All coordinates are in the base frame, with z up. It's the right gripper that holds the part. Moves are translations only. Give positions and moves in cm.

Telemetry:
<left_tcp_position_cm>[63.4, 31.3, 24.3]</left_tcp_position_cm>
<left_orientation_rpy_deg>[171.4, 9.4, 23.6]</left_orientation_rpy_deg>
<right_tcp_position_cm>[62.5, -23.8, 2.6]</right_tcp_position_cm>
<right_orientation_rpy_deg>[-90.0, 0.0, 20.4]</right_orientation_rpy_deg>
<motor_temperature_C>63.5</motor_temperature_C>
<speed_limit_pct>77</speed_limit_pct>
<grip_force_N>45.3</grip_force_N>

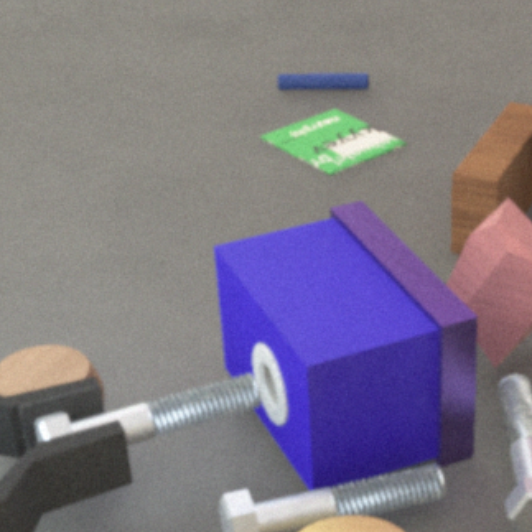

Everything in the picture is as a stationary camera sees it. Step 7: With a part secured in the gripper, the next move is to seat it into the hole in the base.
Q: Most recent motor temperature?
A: 63.5 C
